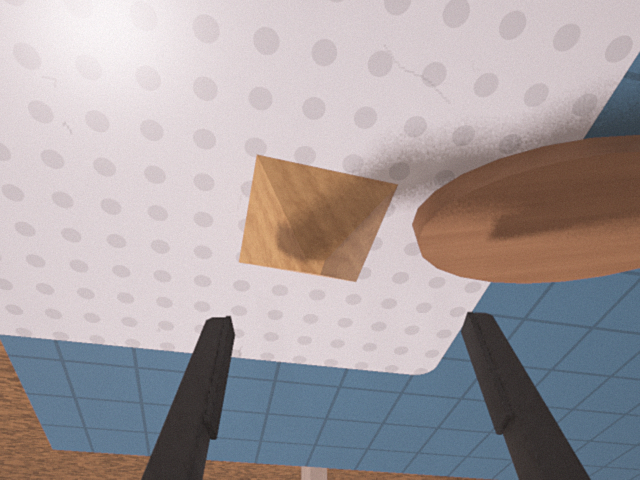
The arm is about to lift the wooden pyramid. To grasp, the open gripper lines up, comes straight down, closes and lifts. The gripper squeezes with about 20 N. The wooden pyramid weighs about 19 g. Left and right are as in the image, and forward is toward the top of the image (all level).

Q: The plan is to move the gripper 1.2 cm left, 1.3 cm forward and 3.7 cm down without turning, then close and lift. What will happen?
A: It slips out as the fingers close.

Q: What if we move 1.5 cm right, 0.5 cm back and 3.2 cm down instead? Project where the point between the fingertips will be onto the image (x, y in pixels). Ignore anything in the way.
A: [380, 266]

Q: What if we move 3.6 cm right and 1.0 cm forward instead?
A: [465, 301]

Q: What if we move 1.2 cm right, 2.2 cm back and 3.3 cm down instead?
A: [368, 295]

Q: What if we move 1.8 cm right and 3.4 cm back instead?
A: [390, 379]
